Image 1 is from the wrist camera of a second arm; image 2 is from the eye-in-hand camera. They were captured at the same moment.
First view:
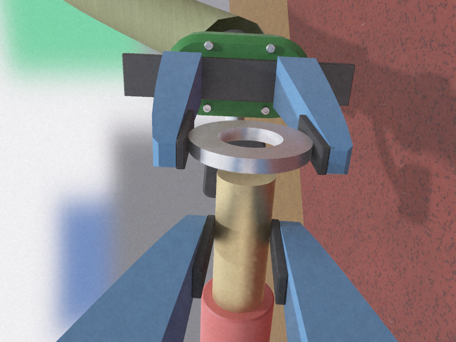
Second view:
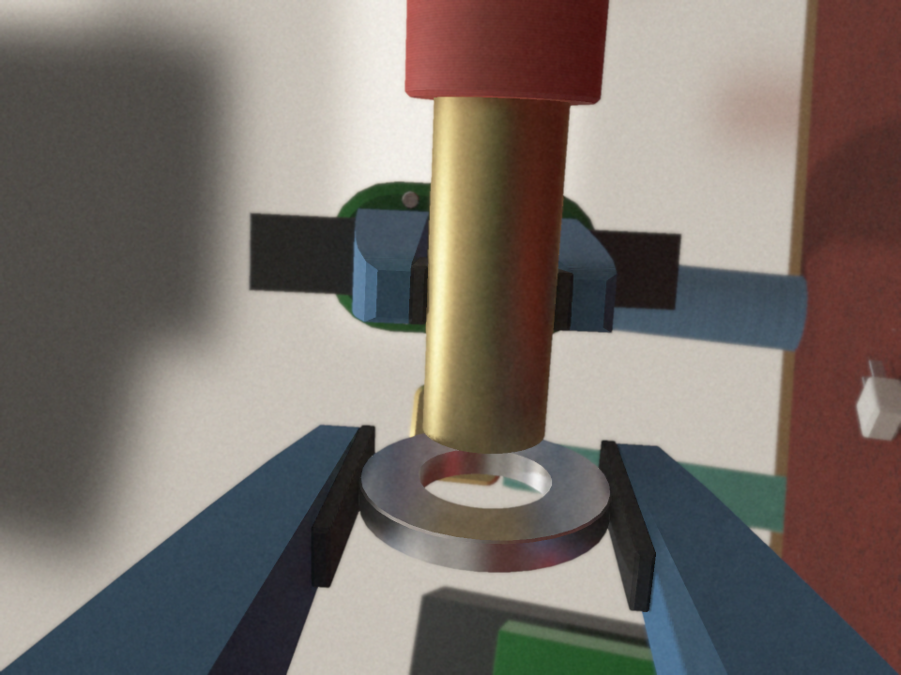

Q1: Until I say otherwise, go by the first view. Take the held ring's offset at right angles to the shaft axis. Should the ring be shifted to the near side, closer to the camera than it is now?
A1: Yes
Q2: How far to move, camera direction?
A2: 1.8 mm toward the camera.
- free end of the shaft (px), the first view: (246, 173)
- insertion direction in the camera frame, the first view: [-0.05, 0.92, 0.38]
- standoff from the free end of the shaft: 6.7 mm
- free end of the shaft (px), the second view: (484, 428)
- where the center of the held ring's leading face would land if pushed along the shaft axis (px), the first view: (247, 171)
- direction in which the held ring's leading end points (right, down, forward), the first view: [-0.05, 0.92, 0.38]
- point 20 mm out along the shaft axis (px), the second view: (477, 550)
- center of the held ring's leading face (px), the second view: (484, 476)
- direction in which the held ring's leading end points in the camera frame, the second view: [0.04, -0.97, -0.25]
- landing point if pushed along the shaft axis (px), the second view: (487, 433)
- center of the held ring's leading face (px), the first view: (249, 150)
